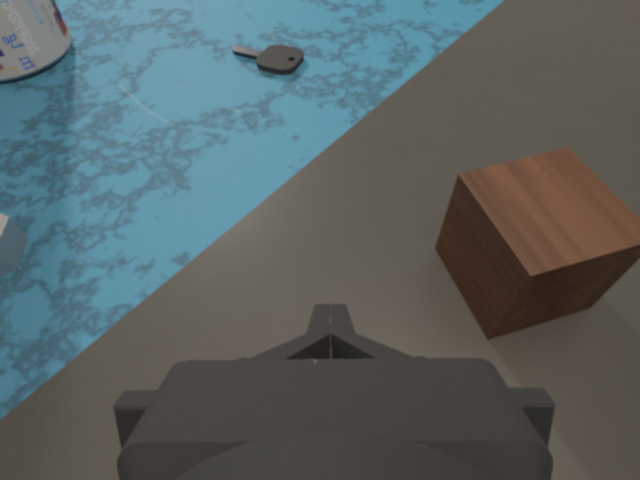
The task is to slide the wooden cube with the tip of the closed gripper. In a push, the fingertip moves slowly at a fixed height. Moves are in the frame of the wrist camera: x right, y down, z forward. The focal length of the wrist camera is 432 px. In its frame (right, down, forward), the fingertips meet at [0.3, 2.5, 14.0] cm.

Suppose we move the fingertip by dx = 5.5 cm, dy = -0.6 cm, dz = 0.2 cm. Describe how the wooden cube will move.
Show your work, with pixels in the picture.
The push goes from [330, 316] to [498, 298].
In the picture, it goes mostly right.
The center of mass is at [527, 244]. Projected to the push's height, it's at [515, 264].
The push's line passes below the center of mass.
Pushing right, below the center of mass, turns it counterclockwise.
Answer: It slides, and turns counterclockwise by about 20° (seen from above).

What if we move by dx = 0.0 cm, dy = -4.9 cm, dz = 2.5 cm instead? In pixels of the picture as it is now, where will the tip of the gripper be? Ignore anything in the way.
[328, 175]

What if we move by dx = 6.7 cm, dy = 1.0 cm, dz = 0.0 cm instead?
[537, 348]
